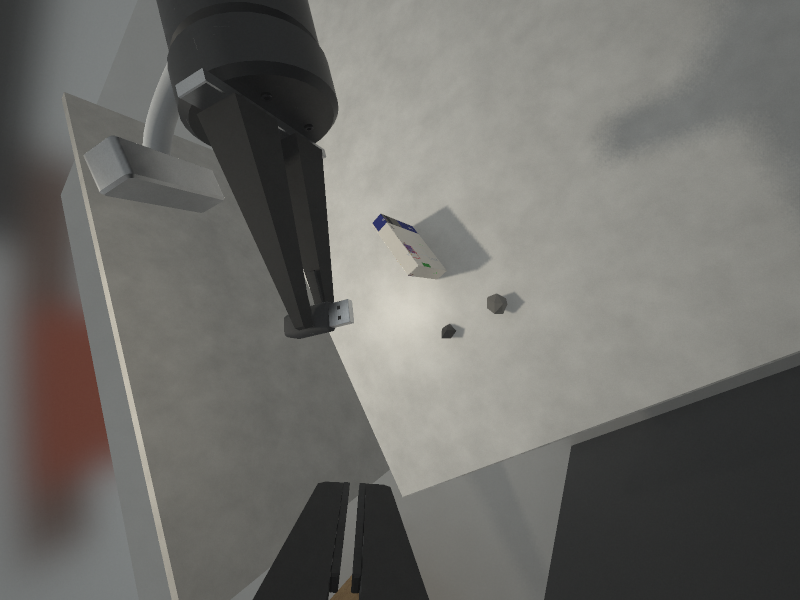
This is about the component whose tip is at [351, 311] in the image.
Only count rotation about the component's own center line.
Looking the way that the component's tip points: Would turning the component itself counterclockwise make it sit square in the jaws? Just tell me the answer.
no
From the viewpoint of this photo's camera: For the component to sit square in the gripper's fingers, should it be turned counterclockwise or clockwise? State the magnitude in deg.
counterclockwise, 17.7°
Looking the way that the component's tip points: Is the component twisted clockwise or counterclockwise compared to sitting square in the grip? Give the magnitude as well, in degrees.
counterclockwise, 17.7°
